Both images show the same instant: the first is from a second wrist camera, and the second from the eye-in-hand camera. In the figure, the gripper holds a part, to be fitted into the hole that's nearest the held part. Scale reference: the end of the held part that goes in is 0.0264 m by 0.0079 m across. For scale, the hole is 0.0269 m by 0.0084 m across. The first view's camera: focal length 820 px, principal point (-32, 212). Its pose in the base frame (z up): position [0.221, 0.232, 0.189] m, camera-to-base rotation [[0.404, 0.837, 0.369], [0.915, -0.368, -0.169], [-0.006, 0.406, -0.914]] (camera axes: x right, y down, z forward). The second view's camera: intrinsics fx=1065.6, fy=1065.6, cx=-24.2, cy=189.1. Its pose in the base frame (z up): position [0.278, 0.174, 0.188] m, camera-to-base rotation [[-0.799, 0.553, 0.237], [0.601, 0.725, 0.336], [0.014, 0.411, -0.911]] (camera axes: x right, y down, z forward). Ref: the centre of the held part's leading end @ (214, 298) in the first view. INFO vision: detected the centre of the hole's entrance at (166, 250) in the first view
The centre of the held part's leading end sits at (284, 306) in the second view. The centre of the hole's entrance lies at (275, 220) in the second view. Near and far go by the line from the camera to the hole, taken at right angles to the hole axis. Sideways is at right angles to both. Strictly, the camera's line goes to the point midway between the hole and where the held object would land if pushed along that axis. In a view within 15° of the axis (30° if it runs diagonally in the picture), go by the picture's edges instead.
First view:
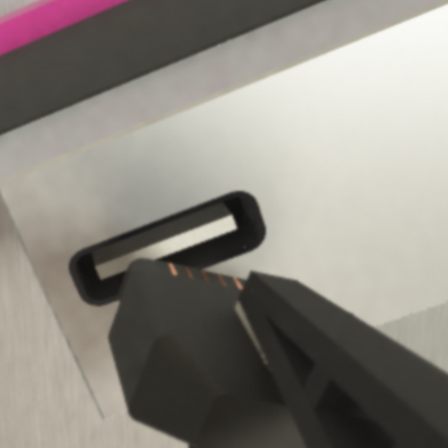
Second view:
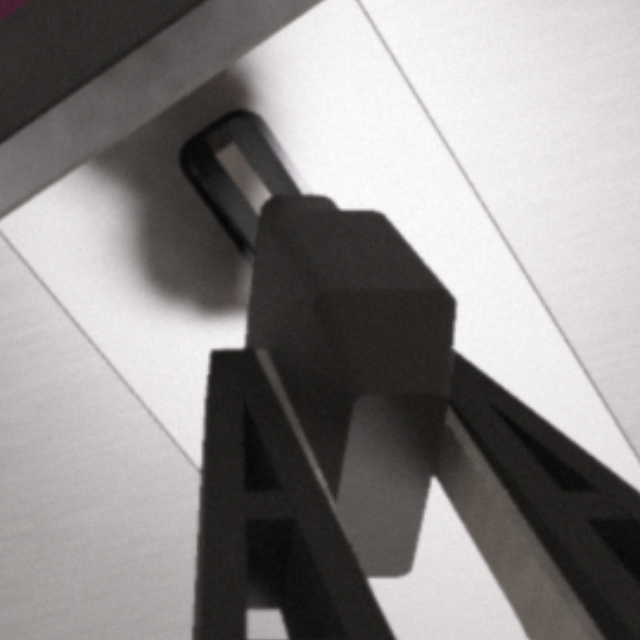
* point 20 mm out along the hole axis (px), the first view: (200, 321)
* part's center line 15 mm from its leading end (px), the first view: (248, 361)
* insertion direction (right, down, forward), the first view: [0.01, -0.41, 0.91]
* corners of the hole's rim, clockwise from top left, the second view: (179, 153), (245, 109), (365, 283), (302, 321)
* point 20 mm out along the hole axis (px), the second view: (332, 312)
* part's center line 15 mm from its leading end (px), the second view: (329, 389)
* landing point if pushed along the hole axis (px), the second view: (259, 260)
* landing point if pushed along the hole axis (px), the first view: (196, 264)

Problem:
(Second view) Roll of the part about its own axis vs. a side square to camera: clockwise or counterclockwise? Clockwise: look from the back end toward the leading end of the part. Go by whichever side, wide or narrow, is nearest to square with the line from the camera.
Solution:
clockwise

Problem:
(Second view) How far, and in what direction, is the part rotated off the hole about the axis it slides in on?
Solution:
37 degrees clockwise

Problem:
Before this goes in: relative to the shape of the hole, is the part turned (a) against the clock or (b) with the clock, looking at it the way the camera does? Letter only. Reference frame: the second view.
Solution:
b

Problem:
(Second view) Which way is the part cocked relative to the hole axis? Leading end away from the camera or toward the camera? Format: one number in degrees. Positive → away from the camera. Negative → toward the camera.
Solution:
0

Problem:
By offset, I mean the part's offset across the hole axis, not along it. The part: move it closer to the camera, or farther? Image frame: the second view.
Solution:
Closer

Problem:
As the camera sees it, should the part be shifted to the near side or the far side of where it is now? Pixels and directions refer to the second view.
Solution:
the near side

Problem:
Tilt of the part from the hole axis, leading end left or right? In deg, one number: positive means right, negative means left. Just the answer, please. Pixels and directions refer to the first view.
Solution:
0

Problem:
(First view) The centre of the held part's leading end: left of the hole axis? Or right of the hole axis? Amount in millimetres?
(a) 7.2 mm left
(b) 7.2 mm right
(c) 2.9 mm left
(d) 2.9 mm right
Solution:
d

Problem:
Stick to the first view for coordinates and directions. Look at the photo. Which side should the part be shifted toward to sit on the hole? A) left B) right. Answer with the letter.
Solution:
A
